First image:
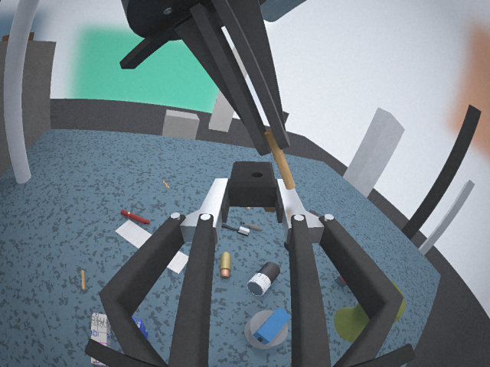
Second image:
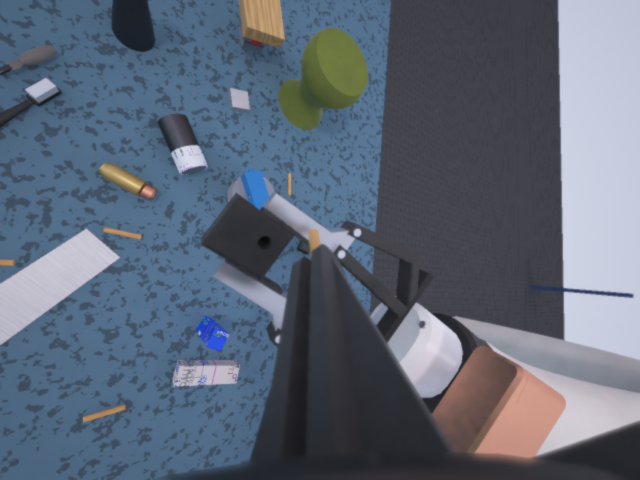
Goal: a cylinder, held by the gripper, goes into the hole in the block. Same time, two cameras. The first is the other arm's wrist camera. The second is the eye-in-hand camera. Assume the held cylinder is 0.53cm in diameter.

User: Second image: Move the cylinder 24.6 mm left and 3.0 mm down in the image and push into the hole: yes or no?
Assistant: No. Tilt the cylinder's tail end 17° right and 16° up in the image, pivoting on its tip. Then make that move, and slide it straight in.
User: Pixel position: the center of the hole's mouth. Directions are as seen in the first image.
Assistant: (257, 174)
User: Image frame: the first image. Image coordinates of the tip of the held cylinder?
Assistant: (290, 187)
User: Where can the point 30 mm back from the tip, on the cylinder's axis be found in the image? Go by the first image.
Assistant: (271, 137)
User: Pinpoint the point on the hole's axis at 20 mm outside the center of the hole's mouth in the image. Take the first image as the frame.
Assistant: (257, 144)
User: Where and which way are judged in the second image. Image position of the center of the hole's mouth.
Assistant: (264, 242)
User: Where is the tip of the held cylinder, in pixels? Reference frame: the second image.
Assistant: (313, 232)
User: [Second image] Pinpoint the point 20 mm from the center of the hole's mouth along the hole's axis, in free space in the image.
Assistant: (274, 255)
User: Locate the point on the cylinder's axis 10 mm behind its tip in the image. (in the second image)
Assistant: (314, 242)
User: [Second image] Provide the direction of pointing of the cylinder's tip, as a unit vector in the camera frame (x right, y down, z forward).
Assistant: [-0.09, -0.51, 0.86]
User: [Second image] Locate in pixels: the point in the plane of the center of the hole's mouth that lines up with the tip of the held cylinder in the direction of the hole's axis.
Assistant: (312, 232)
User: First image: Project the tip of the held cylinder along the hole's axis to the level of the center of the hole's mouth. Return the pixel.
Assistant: (290, 189)
